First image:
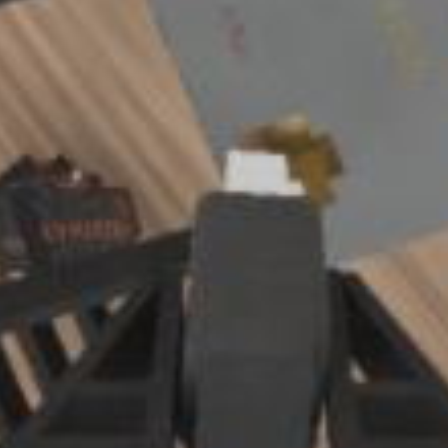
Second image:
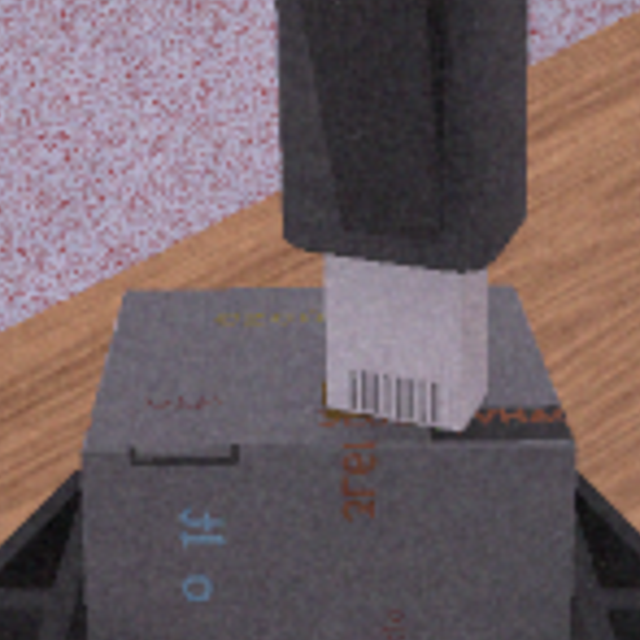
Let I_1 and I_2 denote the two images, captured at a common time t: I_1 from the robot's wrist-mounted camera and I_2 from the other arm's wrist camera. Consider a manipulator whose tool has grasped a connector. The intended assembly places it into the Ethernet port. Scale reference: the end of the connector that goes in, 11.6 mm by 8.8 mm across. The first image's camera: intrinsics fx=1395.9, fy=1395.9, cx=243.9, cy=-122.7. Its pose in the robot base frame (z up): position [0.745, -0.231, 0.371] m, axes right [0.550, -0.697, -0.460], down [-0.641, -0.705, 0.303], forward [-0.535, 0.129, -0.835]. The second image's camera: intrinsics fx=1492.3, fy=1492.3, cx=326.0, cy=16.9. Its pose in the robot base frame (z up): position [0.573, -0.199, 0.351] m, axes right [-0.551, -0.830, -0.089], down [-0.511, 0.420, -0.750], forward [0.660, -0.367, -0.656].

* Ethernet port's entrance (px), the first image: [291, 168]
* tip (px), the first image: [253, 197]
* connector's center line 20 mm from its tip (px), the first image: [253, 290]
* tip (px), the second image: [407, 402]
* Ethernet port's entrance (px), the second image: [393, 398]
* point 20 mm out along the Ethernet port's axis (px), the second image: [395, 177]
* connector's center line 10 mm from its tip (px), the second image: [406, 291]
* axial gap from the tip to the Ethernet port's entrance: 2 mm
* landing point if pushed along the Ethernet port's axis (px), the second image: [407, 426]
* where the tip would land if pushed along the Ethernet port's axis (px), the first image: [252, 188]

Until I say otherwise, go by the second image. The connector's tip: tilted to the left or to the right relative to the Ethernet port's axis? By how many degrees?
1.2° right

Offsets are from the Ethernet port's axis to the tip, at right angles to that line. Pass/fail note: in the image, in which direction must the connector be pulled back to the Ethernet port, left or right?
Left

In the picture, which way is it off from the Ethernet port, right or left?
right

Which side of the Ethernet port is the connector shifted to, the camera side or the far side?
The camera side, 5 mm.

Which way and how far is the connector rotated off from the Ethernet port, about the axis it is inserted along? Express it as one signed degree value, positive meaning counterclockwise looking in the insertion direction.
-24.4°

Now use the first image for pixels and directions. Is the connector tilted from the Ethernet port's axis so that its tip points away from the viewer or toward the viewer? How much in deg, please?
0.8° away
